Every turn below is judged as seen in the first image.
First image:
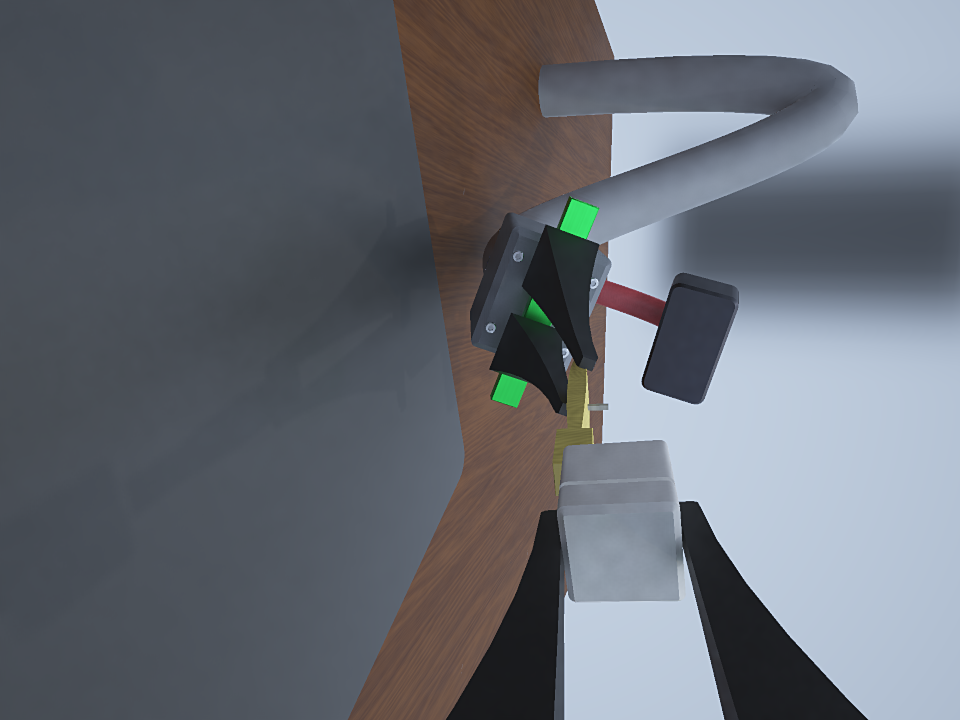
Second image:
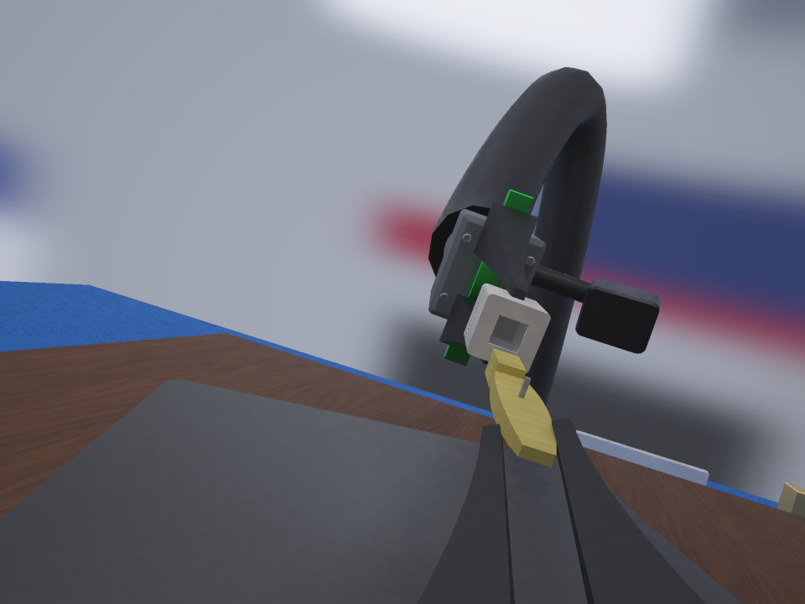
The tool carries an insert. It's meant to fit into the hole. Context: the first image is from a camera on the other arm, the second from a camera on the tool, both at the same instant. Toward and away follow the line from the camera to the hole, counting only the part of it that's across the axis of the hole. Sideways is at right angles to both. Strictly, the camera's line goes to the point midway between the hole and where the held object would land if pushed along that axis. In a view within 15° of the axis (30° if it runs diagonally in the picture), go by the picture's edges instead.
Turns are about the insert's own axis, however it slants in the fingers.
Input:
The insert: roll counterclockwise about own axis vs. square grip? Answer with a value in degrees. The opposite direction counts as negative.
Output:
+26

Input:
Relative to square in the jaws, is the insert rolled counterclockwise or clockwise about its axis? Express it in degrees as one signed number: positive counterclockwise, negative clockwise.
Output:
+26

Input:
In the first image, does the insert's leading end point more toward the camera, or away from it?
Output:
toward

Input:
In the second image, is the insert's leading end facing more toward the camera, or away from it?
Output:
away
